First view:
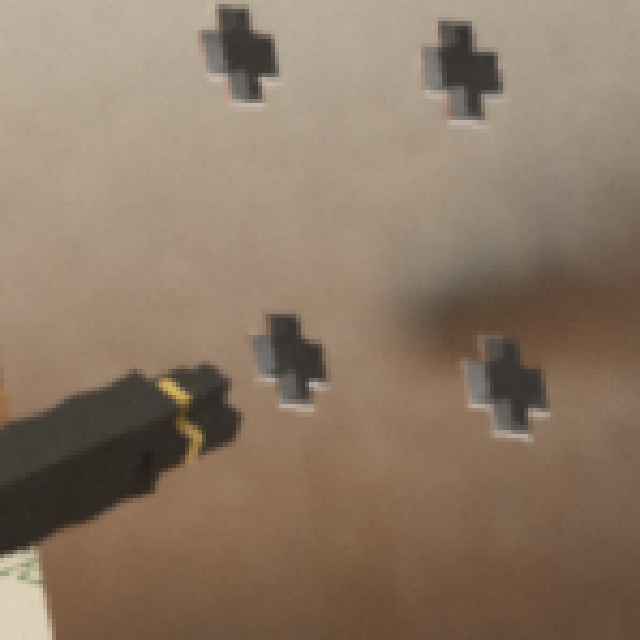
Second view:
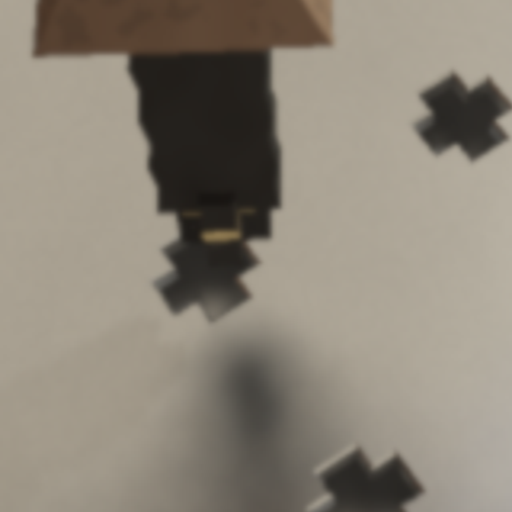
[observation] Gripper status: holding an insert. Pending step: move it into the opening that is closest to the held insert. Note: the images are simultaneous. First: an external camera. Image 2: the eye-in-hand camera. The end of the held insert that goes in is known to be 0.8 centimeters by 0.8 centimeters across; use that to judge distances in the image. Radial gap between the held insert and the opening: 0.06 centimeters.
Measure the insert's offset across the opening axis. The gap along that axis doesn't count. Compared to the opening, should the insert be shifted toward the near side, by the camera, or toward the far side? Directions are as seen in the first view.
Toward the far side, 4.3 mm.
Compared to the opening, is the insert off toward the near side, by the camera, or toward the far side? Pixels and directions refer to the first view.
Toward the near side, 4.3 mm.
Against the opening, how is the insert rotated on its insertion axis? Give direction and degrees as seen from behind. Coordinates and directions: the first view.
Clockwise 32°
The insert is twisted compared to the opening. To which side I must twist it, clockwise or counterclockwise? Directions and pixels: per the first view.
Counterclockwise
